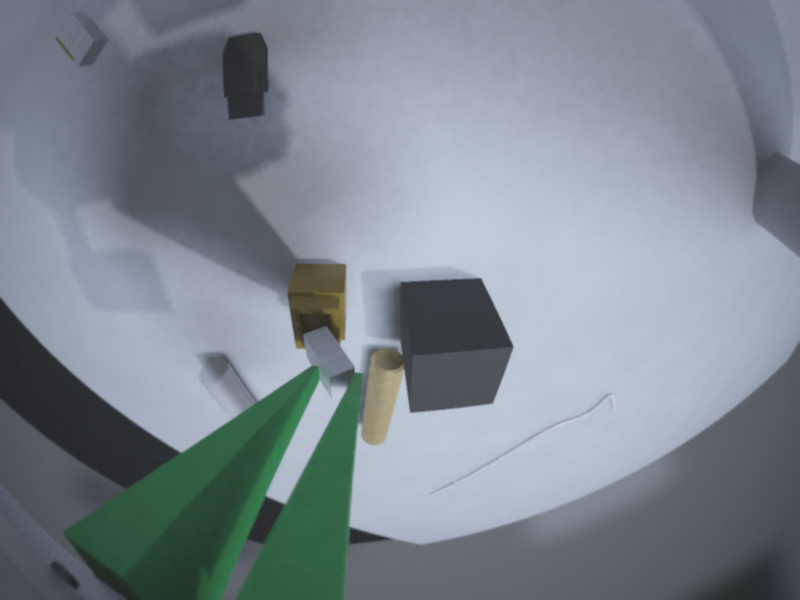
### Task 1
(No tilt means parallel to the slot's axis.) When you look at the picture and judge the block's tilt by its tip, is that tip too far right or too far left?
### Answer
The tip is too far left.
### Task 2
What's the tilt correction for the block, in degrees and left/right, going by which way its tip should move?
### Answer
28° right
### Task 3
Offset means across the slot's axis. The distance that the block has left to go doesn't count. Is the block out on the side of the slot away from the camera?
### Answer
Yes
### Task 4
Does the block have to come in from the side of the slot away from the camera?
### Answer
Yes
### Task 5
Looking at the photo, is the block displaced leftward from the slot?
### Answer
No
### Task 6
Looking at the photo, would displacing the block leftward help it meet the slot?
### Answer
Yes
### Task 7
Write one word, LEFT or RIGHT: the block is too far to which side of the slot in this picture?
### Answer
RIGHT
